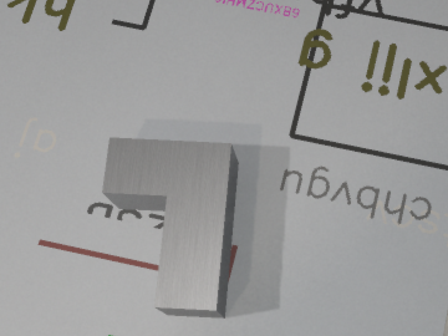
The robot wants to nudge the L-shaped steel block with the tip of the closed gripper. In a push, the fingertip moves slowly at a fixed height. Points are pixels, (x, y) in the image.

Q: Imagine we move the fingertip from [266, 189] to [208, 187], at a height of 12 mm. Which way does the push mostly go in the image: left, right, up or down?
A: left

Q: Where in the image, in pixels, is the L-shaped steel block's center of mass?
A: [184, 215]

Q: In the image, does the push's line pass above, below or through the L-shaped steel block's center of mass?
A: Above it

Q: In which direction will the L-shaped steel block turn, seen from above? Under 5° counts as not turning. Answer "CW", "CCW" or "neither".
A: CCW
